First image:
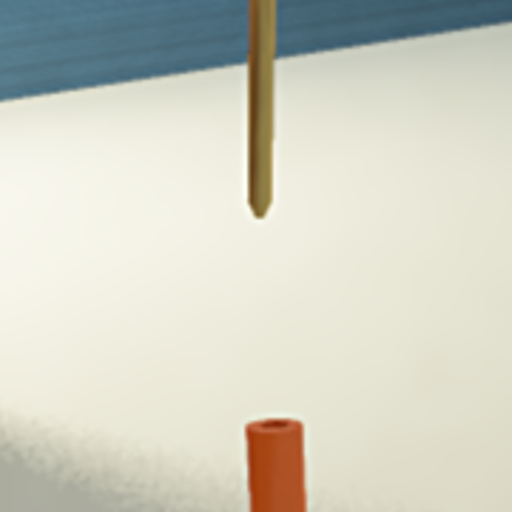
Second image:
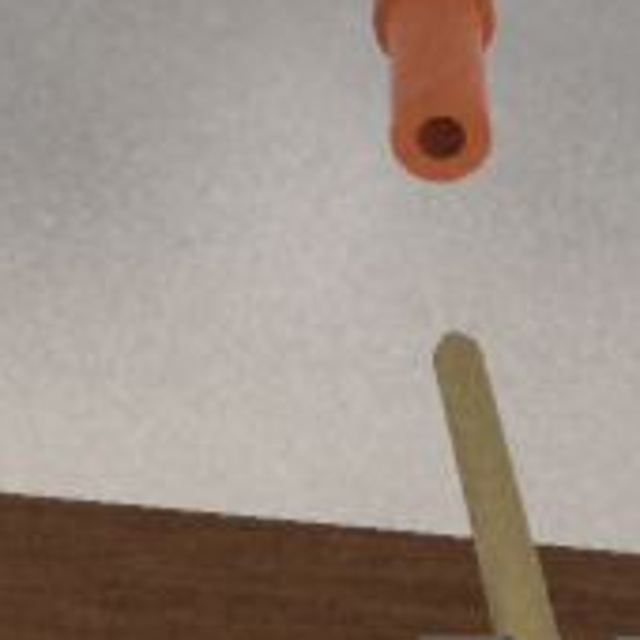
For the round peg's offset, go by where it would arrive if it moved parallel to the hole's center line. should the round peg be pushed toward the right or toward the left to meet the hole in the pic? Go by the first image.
toward the right

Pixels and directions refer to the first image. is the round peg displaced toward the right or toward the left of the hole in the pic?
toward the left

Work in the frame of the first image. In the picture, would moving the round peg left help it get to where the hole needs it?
No

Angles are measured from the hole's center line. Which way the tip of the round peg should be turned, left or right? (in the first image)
It should be turned to the right.

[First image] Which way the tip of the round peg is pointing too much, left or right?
It points too much to the left.

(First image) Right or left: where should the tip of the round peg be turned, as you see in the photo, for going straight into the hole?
right

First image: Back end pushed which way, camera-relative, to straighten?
Away from the camera.
